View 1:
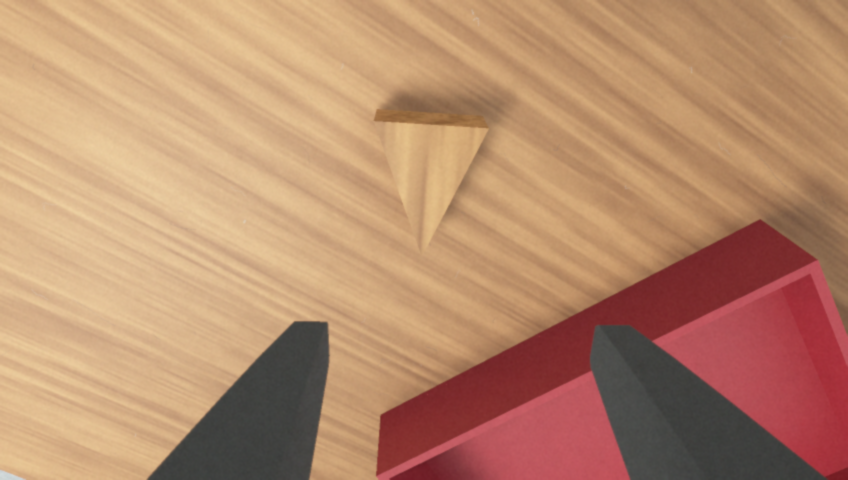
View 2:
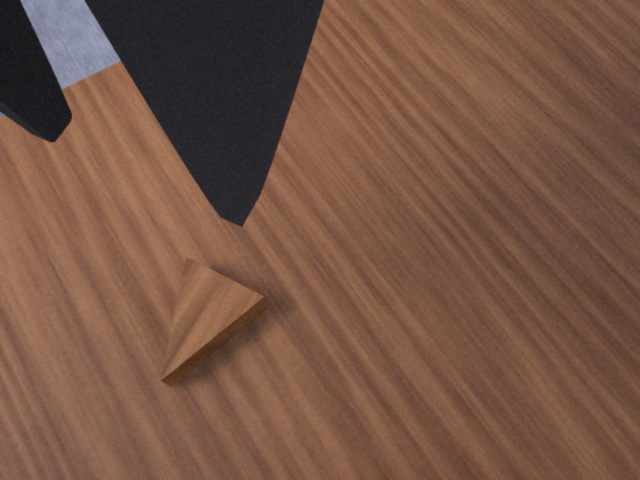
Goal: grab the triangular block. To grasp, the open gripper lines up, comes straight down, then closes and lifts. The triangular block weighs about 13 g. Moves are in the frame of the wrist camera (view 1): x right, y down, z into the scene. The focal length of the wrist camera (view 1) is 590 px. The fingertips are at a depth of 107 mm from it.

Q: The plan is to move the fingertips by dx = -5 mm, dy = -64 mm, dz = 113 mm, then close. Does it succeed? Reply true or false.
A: true
